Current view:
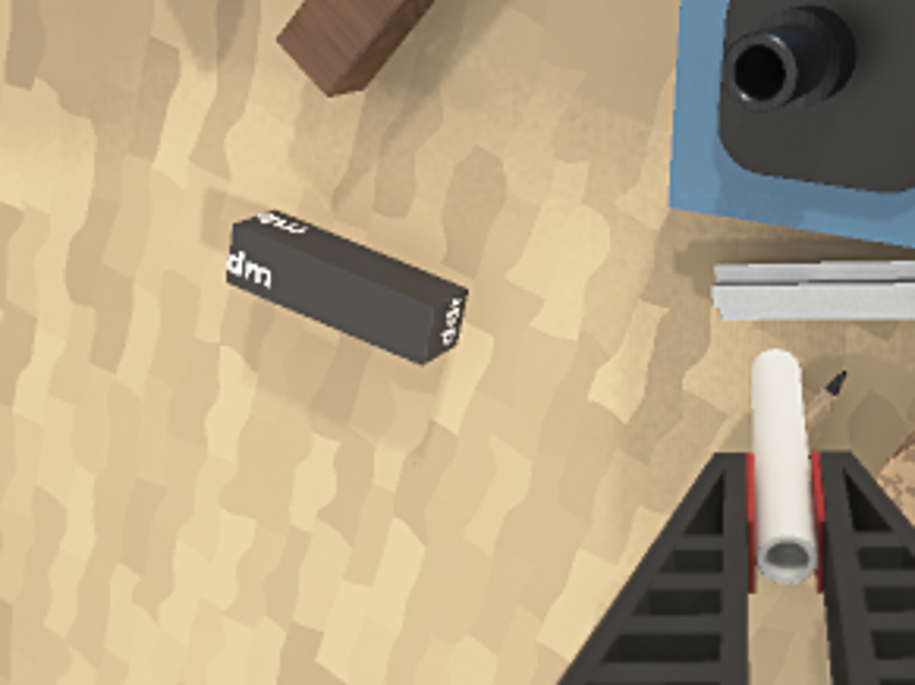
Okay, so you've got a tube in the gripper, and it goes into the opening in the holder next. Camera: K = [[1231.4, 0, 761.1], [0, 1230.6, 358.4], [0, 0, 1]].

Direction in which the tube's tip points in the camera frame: [-0.02, -0.46, 0.89]
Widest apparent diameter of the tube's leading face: 48 px
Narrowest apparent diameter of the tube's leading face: 42 px
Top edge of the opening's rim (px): (757, 46)
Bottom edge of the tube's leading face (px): (775, 392)
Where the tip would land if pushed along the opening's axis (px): (778, 368)
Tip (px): (775, 370)
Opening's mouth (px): (757, 73)
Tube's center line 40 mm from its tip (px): (784, 526)

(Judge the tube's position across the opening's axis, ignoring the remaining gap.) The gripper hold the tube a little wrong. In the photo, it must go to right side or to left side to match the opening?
Left side

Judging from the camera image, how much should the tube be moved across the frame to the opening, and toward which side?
3 mm toward the left
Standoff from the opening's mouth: 1 mm

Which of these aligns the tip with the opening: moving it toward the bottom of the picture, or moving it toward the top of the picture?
Up

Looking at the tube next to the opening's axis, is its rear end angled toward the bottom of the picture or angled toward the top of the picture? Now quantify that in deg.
Down, 8 degrees

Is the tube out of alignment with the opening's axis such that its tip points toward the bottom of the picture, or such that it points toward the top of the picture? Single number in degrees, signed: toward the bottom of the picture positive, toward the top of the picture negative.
-8
